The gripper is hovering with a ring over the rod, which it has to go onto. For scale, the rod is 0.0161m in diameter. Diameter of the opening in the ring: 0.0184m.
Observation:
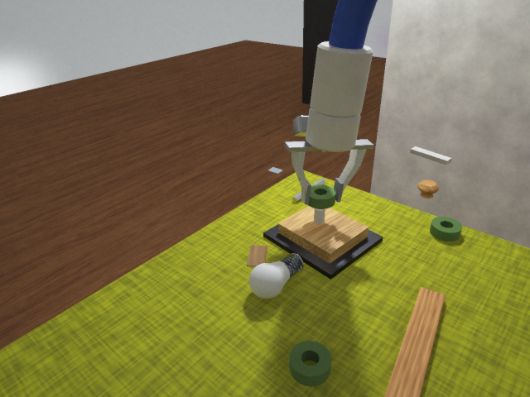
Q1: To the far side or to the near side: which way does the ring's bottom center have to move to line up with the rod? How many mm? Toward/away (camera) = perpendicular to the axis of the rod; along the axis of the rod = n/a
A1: Unclear from this view: probably between 8.0 mm to the near side and 4.0 mm to the far side. I'd look again from closer, or from another side.
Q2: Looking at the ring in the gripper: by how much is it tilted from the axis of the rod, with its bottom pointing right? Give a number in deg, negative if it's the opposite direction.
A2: 0
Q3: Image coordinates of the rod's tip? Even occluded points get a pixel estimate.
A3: [319, 207]
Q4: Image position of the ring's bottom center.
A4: [320, 201]
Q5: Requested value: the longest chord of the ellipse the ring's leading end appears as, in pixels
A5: 30
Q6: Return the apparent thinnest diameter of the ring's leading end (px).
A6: 15
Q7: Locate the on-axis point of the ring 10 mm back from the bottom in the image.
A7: [320, 195]
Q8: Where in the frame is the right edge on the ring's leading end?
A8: [335, 202]
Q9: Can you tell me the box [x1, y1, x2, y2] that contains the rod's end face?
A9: [314, 204, 325, 210]
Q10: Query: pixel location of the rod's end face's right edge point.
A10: [325, 208]
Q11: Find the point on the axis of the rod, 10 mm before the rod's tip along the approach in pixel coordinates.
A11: [320, 202]
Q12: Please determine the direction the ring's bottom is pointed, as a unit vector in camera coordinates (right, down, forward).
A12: [0.03, 0.86, 0.52]
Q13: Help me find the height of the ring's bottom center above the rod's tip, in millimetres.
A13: 11.4
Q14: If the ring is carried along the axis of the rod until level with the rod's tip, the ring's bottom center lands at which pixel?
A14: [320, 208]
